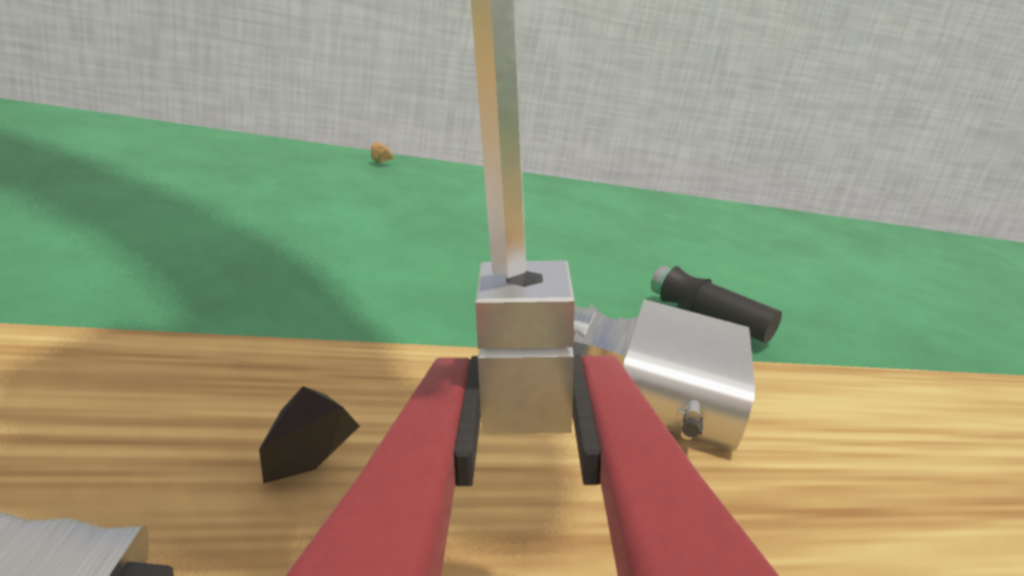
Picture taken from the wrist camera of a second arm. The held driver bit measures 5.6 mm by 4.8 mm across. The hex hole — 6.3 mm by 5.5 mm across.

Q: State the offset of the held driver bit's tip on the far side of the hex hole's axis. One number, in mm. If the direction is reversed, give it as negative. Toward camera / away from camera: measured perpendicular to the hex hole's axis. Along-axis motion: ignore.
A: 0
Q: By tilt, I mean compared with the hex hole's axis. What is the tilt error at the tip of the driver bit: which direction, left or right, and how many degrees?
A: Right, 2°
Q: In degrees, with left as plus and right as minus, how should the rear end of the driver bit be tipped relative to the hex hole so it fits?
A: -2°
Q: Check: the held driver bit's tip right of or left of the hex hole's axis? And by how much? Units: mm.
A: 2 mm left
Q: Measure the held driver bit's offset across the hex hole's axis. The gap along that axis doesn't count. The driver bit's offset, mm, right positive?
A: -2 mm
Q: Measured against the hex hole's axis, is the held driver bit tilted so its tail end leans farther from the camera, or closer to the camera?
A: Closer
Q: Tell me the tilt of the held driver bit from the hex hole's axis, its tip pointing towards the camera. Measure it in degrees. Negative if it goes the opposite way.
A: -11
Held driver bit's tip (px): (509, 268)
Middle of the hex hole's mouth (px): (524, 278)
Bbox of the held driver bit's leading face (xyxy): [492, 259, 526, 279]
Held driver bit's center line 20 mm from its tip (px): (501, 140)
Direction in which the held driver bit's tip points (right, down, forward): [0.05, 0.82, 0.58]
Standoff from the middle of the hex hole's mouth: 2 mm
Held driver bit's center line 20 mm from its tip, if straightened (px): (505, 131)
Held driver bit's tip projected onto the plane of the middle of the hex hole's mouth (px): (509, 279)
